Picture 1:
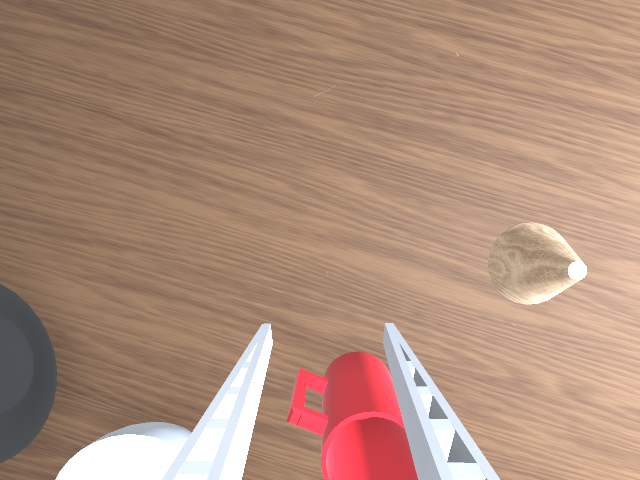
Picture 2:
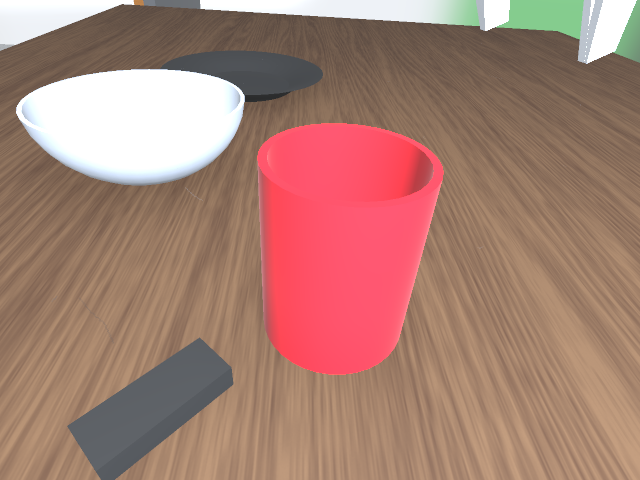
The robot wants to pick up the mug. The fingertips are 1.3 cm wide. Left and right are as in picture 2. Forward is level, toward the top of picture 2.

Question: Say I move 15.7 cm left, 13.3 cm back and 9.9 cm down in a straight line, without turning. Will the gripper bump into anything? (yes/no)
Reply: yes
